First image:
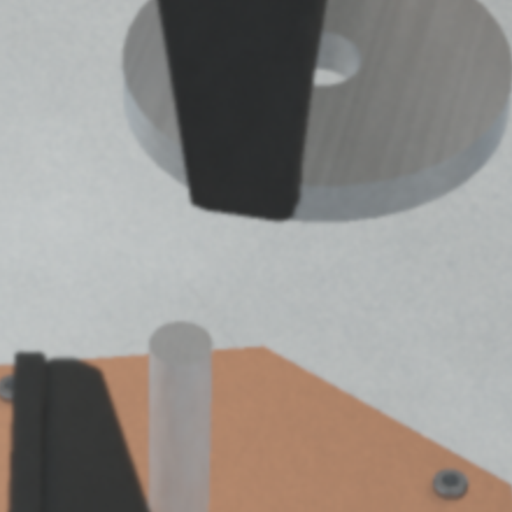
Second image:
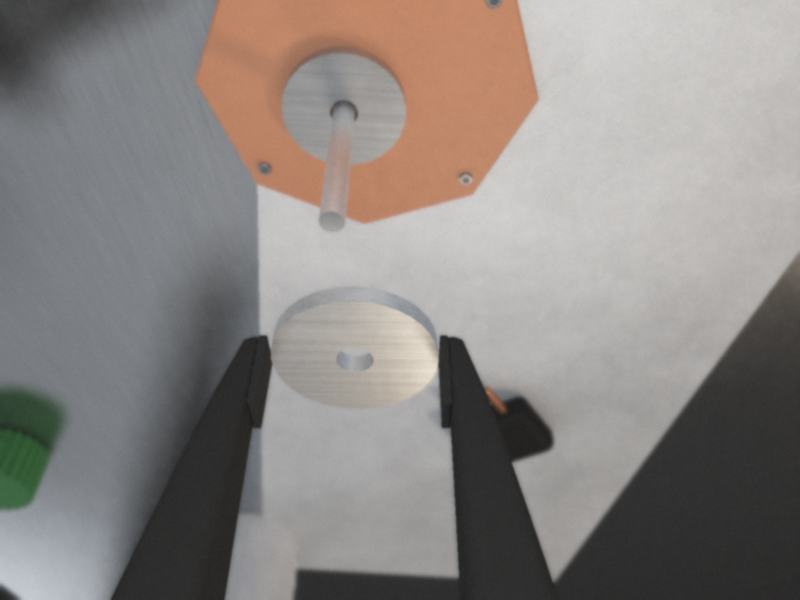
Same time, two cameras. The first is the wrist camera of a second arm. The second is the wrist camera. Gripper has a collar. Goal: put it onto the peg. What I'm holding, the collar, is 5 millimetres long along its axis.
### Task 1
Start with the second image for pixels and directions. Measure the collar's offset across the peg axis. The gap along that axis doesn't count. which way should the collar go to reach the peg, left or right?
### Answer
left
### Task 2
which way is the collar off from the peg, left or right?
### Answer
right
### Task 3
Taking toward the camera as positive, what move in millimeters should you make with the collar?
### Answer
11 mm
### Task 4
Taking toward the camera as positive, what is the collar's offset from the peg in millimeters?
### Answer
-11 mm
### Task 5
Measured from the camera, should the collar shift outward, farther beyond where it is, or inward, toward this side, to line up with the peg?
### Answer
Inward
